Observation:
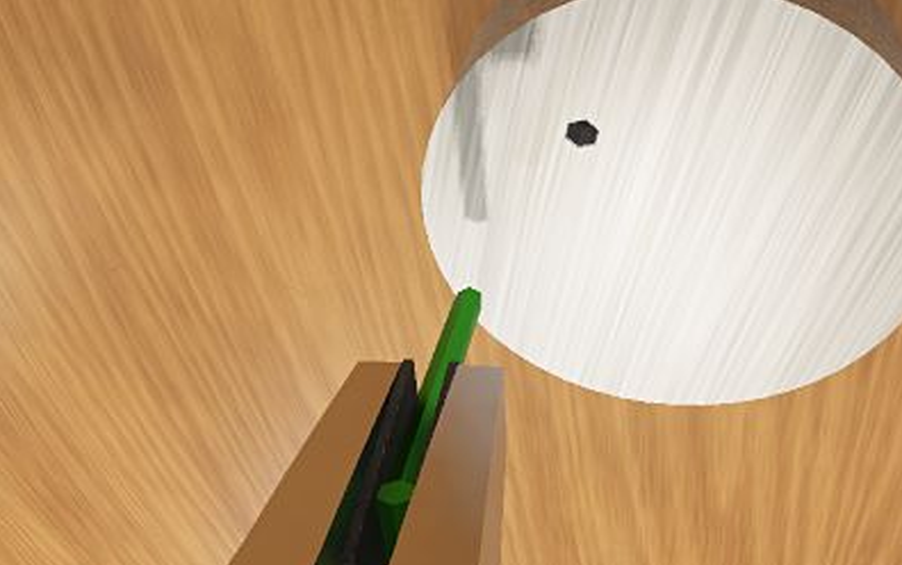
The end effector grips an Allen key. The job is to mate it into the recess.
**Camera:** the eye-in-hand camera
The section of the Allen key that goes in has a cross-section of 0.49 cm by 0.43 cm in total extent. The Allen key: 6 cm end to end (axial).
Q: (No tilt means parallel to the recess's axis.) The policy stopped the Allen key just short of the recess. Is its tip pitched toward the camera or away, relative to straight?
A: Its tip is pitched away from the camera.

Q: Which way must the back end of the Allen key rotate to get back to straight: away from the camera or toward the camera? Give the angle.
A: Away from the camera, 17°

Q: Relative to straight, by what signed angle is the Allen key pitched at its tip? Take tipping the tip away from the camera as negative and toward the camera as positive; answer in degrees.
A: -17°

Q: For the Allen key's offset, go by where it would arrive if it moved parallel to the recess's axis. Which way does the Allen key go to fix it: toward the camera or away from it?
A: Toward the camera, 29.7 mm.

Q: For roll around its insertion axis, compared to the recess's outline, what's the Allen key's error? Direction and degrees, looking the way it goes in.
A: Counterclockwise 12°

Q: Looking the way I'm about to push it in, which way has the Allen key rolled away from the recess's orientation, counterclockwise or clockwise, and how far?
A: Counterclockwise, 12°.

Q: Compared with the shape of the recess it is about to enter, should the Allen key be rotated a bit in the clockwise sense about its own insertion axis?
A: Yes

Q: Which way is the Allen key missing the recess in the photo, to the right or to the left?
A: It's missing it to the left.

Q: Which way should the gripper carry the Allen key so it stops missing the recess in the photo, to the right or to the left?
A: It should carry it to the right.
